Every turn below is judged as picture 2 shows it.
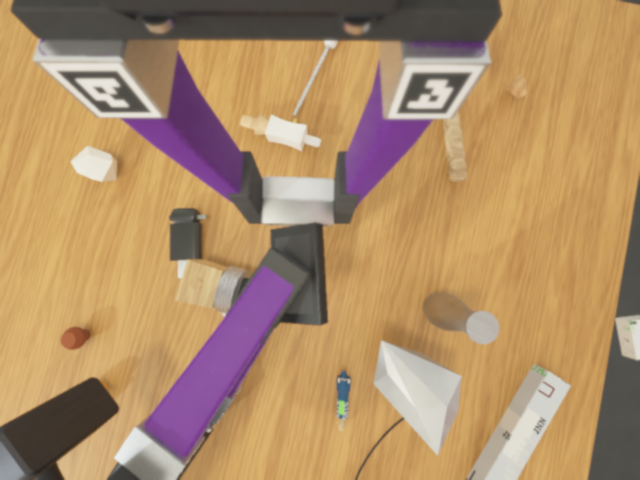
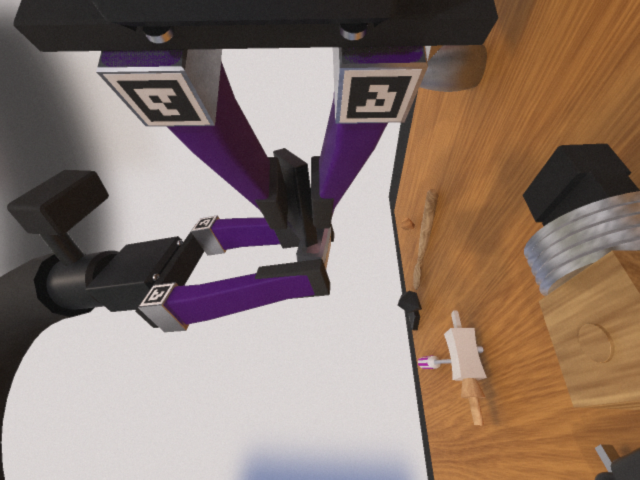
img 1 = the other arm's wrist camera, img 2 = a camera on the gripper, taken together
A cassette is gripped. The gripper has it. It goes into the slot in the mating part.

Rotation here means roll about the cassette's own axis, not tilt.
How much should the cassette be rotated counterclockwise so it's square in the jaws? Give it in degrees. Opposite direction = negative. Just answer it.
-27.3
